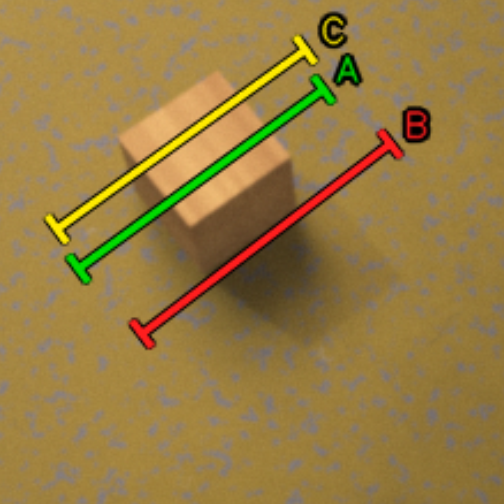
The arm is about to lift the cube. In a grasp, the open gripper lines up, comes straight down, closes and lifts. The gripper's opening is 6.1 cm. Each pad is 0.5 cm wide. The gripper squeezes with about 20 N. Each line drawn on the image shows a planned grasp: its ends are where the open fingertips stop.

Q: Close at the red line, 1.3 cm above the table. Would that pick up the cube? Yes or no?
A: No
